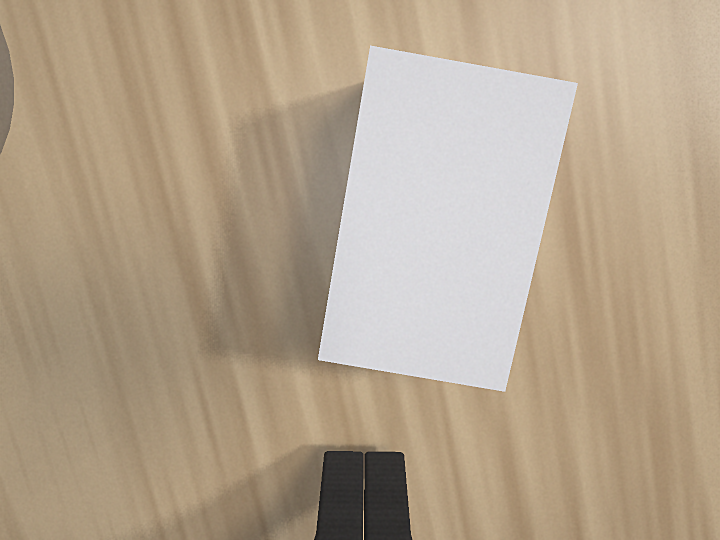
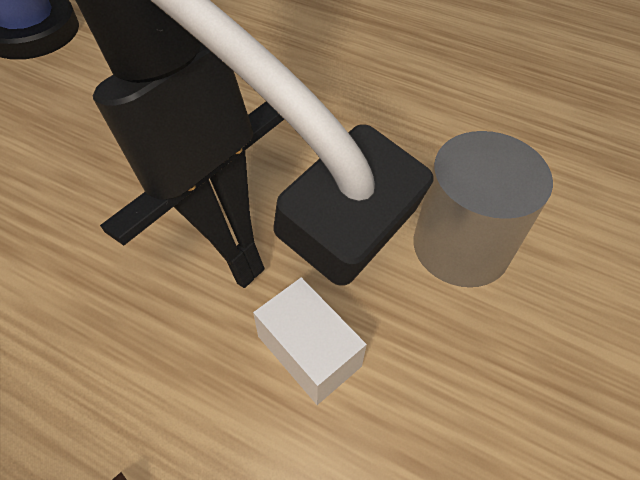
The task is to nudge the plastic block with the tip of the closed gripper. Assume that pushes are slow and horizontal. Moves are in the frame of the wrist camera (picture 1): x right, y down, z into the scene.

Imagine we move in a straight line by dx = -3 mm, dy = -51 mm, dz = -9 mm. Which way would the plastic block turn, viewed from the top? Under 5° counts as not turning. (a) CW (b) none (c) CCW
a

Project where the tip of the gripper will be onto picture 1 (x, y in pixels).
(352, 264)

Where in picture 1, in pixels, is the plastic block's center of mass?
(430, 220)
